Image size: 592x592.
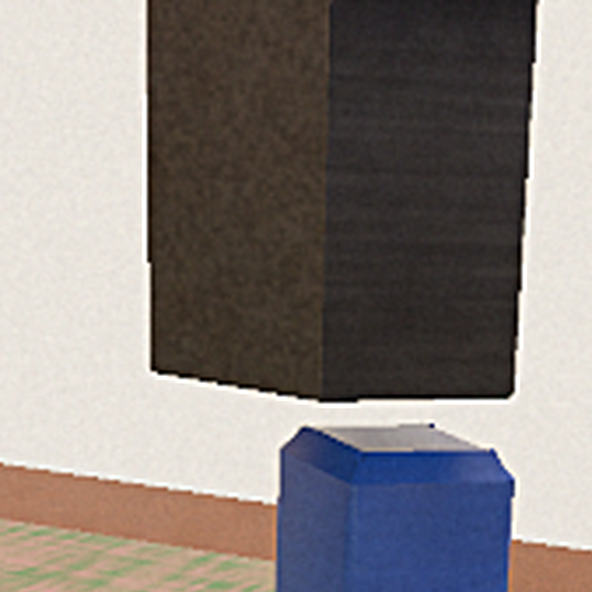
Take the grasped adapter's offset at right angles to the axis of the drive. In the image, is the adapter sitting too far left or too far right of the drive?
Left
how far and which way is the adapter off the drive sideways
4.0 mm left
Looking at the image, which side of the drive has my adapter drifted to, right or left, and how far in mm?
Left, 4.0 mm
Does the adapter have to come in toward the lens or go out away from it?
in
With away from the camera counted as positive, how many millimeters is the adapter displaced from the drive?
2.6 mm
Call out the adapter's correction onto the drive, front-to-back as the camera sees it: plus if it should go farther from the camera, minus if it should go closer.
-2.6 mm
